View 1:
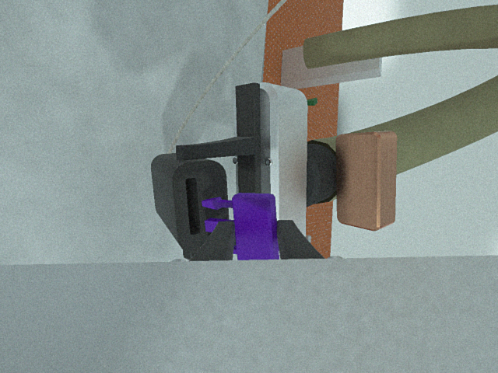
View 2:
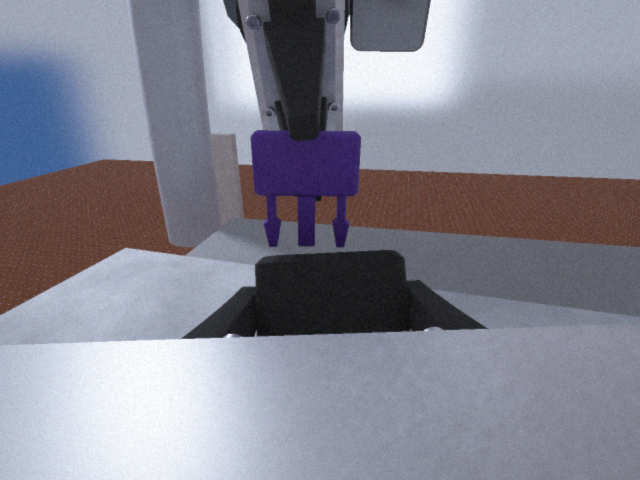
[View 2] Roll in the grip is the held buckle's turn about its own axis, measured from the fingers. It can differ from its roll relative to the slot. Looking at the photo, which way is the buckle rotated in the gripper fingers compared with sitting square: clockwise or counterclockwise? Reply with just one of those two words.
counterclockwise

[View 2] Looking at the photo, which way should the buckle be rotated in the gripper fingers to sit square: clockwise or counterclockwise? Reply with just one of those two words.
clockwise

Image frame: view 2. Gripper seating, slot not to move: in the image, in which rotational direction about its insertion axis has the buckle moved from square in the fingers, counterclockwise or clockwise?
Counterclockwise

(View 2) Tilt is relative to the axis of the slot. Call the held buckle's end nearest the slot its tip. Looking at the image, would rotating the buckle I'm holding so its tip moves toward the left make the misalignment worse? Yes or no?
Yes

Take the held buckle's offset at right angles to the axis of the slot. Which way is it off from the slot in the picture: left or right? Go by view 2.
Left

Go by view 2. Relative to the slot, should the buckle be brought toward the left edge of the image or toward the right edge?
It should be brought toward the right edge.

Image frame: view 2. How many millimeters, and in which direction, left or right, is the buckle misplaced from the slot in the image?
8.3 mm, left

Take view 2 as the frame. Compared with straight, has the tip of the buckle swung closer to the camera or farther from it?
farther

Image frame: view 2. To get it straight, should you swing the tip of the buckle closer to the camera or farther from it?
closer

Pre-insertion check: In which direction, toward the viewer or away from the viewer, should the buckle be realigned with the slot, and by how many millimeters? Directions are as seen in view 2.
Away from the viewer, 4.8 mm
